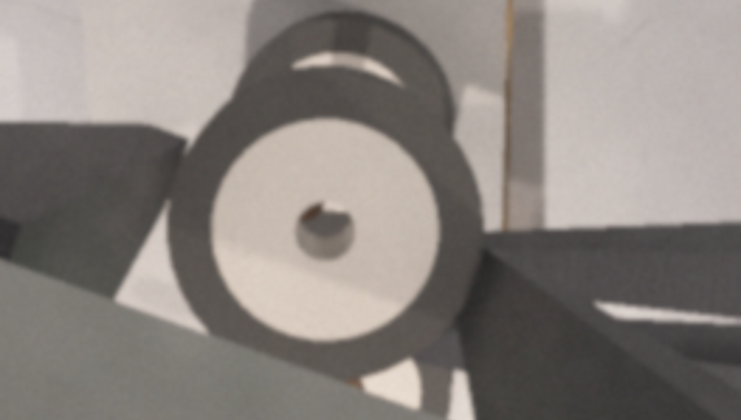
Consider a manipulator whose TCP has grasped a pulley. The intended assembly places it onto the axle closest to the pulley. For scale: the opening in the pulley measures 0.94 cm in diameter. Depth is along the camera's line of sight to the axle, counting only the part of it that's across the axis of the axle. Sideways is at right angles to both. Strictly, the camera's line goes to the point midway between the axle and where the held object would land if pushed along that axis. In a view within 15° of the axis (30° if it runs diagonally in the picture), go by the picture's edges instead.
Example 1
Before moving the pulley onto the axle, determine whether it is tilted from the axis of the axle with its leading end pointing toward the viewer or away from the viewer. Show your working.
Leading end at (325,210)
10 mm back along its center line: (325,224)
If it were straight, that would be at (316,230)
The difference has a component of 8.6 px toward the viewer
At about 5.94 px/mm, that's 8.6 / 5.94 = 1.4 mm
Its back end leans asin(1.4 / 10) = 8° that way, so its leading end points away from the viewer
=> Away

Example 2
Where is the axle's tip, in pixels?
(303,200)

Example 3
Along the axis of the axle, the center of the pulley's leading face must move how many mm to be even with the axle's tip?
4.1 mm

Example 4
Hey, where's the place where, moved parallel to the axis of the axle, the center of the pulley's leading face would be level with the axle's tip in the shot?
(328,202)
